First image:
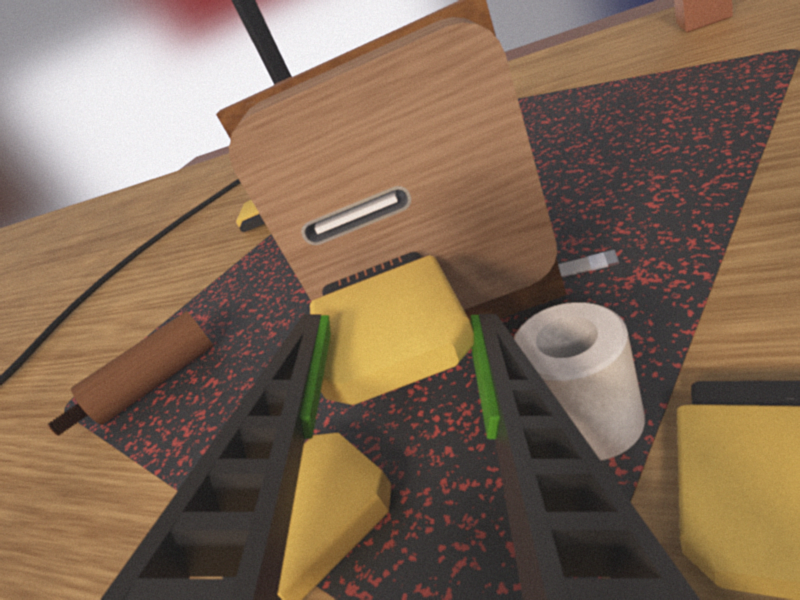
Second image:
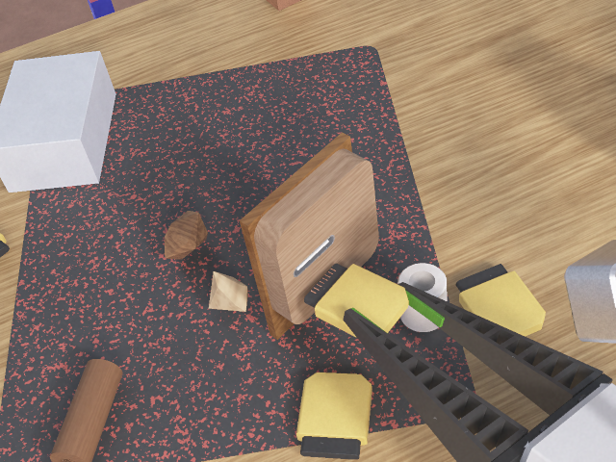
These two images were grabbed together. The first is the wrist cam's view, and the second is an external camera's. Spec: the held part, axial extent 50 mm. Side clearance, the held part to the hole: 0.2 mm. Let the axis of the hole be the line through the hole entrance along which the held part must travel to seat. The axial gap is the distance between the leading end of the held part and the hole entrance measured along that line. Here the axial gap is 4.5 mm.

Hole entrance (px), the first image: (355, 216)
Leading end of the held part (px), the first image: (372, 275)
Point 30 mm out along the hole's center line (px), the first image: (355, 264)
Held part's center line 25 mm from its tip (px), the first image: (383, 317)
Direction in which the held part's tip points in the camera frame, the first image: [-0.17, -0.49, 0.86]
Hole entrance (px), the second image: (314, 255)
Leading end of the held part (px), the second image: (320, 282)
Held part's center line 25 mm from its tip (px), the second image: (357, 300)
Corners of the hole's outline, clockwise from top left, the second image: (293, 270), (332, 234), (333, 241), (295, 277)
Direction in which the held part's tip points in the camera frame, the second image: [-0.80, -0.37, 0.46]
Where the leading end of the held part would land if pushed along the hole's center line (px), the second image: (314, 278)
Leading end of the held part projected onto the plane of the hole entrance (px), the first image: (371, 268)
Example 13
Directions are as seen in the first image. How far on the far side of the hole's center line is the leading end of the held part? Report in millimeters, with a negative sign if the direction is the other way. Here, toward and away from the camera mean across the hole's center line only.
18
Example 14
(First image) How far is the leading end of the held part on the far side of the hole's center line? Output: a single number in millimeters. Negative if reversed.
18
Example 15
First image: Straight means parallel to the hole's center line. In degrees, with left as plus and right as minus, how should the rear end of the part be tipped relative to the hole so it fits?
+6°
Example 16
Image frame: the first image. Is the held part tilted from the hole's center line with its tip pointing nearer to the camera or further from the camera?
Further
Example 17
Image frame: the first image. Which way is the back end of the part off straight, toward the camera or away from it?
Toward the camera, by 3°.
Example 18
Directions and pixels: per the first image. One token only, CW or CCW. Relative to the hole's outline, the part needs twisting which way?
CCW
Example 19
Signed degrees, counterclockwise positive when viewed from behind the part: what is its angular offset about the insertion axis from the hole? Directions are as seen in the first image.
-3
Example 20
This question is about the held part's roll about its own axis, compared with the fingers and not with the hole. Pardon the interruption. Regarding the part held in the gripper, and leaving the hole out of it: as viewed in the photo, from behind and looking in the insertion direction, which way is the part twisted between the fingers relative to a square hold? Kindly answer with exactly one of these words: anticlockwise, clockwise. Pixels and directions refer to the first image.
anticlockwise
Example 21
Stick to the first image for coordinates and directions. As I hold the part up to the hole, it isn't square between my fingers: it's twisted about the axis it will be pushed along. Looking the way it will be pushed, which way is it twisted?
Counterclockwise
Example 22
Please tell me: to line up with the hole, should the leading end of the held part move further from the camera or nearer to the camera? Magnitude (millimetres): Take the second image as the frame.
15 mm nearer
